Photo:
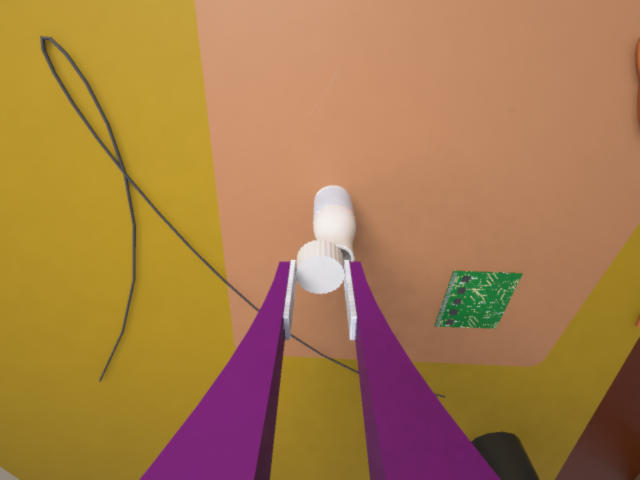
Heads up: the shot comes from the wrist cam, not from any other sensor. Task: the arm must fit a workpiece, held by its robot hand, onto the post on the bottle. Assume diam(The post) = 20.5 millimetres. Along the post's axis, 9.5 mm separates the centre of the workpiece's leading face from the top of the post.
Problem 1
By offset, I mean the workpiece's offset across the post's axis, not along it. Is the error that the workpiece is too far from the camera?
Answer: No

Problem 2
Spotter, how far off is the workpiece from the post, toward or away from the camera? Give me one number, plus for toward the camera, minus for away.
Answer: +8.0 mm

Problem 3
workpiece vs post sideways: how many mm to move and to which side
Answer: 9.8 mm, right
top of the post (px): (337, 259)
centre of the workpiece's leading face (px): (320, 259)
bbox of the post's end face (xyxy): [320, 246, 353, 272]
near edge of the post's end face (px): (336, 246)
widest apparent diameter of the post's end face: 33 px
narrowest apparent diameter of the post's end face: 27 px
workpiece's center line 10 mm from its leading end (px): (319, 270)
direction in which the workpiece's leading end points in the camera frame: [0.00, -0.54, 0.84]
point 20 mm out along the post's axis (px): (338, 281)
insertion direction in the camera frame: [0.00, -0.54, 0.84]
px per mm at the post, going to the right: 1.7
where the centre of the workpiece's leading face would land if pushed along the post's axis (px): (320, 249)
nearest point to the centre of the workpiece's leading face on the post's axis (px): (337, 269)
